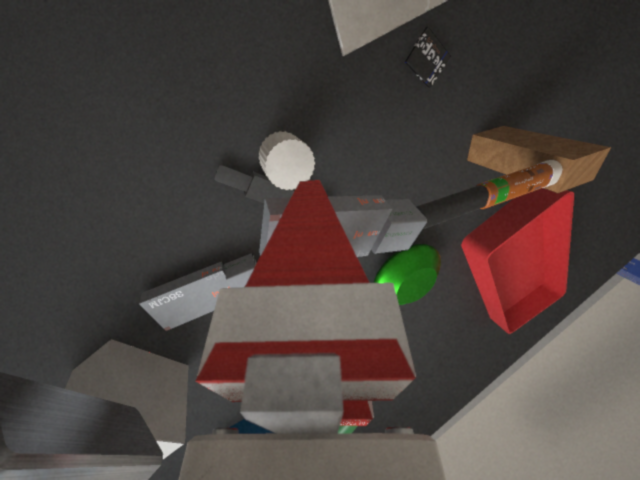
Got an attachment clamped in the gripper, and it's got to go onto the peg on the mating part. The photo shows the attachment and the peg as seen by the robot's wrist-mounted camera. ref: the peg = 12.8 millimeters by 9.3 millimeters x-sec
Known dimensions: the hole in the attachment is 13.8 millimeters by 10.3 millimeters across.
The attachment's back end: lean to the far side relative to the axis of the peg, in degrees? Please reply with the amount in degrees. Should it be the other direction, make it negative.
-12

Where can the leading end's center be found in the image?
[408, 224]

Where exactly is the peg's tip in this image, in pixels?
[418, 218]

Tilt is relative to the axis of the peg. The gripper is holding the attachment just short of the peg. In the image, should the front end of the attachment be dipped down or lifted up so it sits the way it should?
up

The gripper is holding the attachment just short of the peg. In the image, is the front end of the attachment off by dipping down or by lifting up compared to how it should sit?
down

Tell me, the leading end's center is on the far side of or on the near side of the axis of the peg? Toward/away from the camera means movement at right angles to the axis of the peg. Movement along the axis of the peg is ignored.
Near side

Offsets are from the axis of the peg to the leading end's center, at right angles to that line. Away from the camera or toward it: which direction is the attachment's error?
Toward the camera.

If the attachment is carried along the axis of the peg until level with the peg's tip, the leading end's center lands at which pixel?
[424, 218]

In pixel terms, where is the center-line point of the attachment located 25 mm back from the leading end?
[363, 227]

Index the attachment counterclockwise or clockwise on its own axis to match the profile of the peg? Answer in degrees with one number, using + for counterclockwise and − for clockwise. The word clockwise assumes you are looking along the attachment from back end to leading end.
13
